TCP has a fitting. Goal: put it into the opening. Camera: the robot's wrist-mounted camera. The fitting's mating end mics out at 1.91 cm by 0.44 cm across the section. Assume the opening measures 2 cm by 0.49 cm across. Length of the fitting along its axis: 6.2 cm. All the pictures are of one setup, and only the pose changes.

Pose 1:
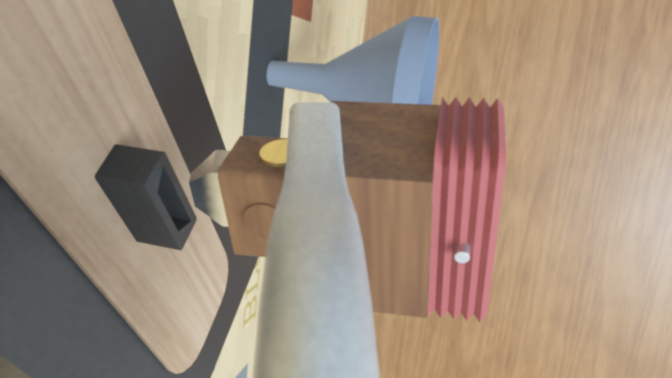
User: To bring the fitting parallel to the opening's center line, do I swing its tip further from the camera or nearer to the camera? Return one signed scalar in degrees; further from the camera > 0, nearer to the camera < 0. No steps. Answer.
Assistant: 1.0
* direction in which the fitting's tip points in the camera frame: [-0.98, -0.07, 0.20]
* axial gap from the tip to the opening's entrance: 3.7 mm

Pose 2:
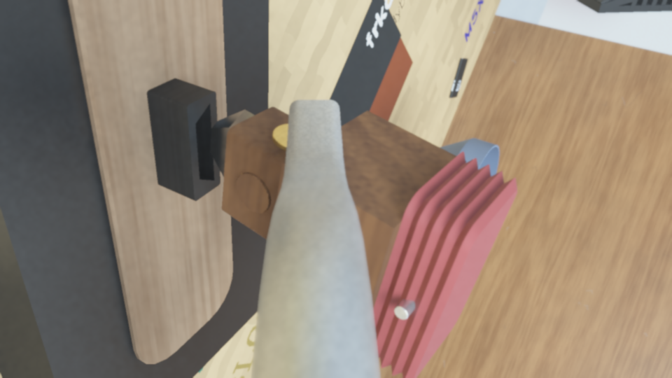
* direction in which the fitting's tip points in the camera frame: [-0.80, -0.47, 0.37]
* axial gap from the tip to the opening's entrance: 1.5 mm

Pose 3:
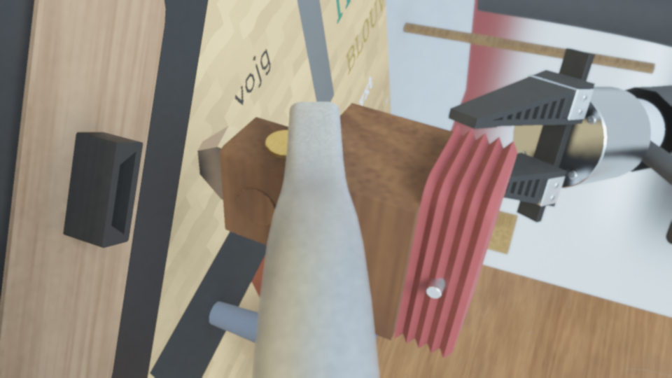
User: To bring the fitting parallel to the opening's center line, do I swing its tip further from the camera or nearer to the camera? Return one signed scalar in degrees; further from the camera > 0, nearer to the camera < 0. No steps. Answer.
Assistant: 0.6
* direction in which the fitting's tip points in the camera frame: [-0.91, -0.30, 0.29]
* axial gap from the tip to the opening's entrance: 18.2 mm

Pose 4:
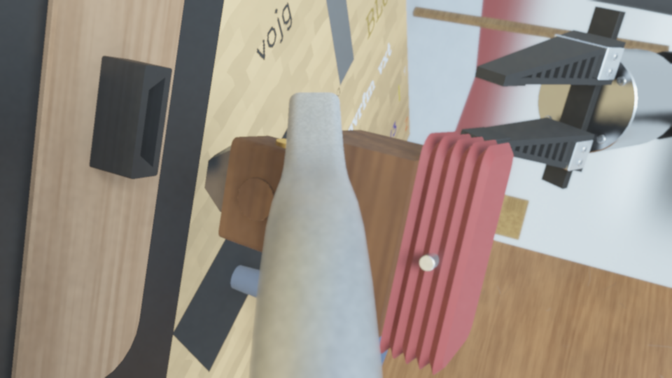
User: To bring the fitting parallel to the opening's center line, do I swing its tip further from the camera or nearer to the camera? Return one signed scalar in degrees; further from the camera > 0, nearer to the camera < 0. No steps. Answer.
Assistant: -7.0
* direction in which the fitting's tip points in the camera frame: [-0.87, -0.25, 0.42]
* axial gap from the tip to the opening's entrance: 11.2 mm

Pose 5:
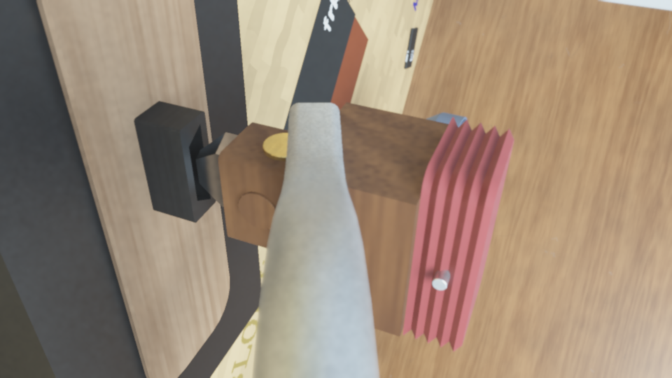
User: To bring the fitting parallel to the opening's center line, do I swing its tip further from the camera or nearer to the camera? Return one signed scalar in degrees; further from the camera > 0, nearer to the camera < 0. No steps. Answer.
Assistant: 0.0
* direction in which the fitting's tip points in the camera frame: [-0.92, -0.24, 0.30]
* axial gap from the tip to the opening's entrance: 0.1 mm

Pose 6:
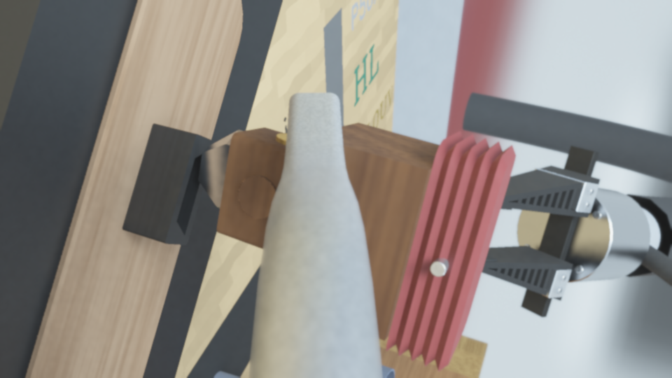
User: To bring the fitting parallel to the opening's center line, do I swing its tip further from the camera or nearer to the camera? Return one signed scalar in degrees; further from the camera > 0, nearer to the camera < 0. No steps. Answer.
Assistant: -1.2
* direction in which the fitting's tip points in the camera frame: [-0.90, -0.29, 0.32]
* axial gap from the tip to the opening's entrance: 1.1 mm

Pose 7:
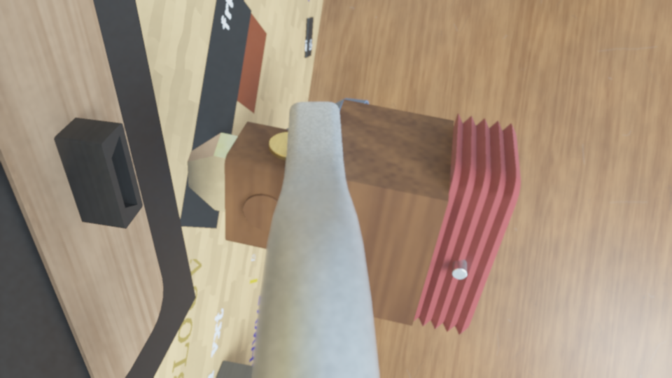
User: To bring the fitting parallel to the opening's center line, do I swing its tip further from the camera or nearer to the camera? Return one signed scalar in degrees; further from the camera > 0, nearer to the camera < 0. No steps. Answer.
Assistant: 4.1
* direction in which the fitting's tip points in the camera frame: [-0.98, -0.20, 0.09]
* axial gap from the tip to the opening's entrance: 19.9 mm

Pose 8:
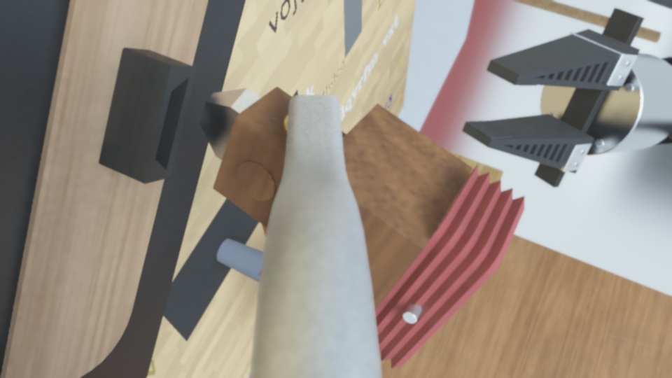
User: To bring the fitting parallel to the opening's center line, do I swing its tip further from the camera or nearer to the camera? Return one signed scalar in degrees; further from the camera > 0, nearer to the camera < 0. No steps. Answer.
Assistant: 6.6
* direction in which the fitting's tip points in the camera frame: [-0.81, -0.57, 0.12]
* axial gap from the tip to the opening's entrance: 3.8 mm
